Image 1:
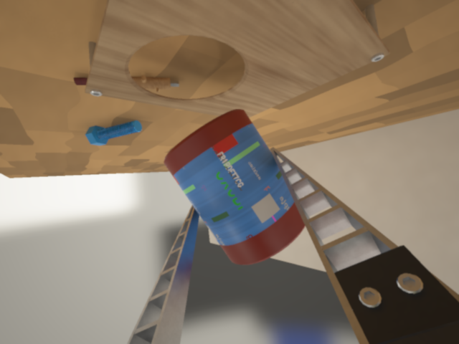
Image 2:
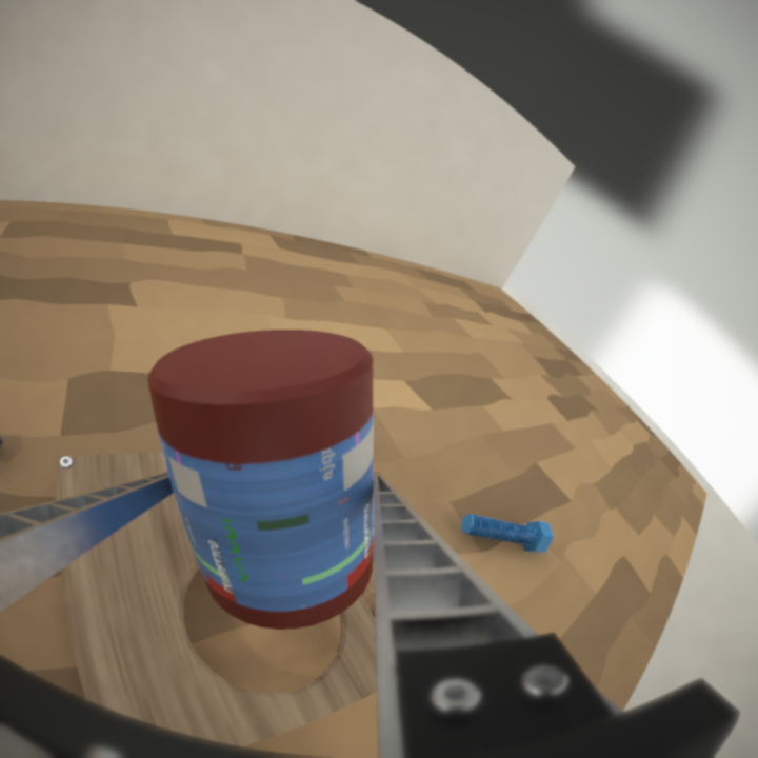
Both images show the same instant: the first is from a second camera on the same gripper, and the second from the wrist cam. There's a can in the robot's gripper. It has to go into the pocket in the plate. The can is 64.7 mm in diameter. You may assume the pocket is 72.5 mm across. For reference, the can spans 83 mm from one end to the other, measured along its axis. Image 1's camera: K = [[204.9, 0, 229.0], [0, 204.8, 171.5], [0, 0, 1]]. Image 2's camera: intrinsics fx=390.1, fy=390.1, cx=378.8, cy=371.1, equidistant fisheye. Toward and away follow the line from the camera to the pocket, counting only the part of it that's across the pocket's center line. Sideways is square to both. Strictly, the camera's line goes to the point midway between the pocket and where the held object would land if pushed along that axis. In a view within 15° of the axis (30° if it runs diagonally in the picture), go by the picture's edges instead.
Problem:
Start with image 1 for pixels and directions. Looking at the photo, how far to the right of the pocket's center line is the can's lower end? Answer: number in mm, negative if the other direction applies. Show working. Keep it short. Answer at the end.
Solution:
Leading end at (203, 135), pocket at (190, 78)
Gap along the axis ≈ 36.2 mm
Pushed straight in, it lands at (198, 84)
Its miss has a component of 7.1 px to the right
Scale that way ≈ 1.49 px/mm
Offset = 7.1 / 1.49 = 4.8 mm
Answer: 4.8
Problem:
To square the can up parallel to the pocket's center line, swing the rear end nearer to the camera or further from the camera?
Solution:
nearer
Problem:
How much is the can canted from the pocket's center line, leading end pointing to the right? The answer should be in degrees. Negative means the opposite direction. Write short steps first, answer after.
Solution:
Leading end at (203, 135)
50 mm back along its center line: (243, 195)
If it were straight, that would be at (210, 208)
The difference has a component of 34.0 px to the right
At about 1.45 px/mm, that's 34.0 / 1.45 = 23.4 mm
Its rear end leans asin(23.4 / 50) = 28° that way, so its leading end points to the left
Answer: -28
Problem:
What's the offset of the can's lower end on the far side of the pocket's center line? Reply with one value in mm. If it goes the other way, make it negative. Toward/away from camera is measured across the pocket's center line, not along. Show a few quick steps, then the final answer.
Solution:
Image 1: leading end at (203, 135), pocket at (190, 78)
Image 2: leading end at (287, 564), pocket at (265, 615)
Let g be the gap along the axis, d the offset away from image 1's camera, and s the offset to the right in image 1
s ≈ 4.8 mm
In image 1 it looks 36.1 mm out along the axis: 0.87 g + 0.49 d - 0.01 s = 36.1
In image 2 it looks 21.6 mm out along the axis: 0.35 g + 0.93 d + 0.05 s = 21.6
Solving: g = 36.3 mm, d = 9.3 mm
Answer: 9.3
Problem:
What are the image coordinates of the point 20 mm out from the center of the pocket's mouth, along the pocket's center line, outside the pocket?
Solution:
(193, 107)
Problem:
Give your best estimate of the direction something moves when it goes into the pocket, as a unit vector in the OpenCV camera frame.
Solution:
[-0.11, -0.99, 0.07]
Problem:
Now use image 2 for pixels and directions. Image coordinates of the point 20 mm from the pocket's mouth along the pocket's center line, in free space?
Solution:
(275, 601)
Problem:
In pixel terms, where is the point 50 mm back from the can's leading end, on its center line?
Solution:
(269, 453)
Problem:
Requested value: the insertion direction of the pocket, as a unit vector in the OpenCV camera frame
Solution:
[-0.42, 0.76, 0.50]
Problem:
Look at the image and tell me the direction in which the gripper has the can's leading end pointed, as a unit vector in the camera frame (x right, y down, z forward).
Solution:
[-0.01, 0.95, 0.32]
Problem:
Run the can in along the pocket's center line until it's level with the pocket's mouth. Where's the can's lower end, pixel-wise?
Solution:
(268, 594)
